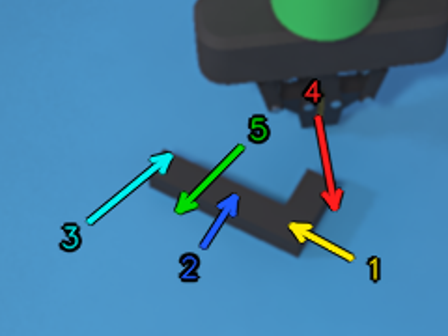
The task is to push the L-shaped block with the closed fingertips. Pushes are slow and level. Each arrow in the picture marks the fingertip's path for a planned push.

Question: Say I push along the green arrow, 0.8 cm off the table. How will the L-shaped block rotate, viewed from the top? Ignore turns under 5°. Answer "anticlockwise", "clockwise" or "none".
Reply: anticlockwise
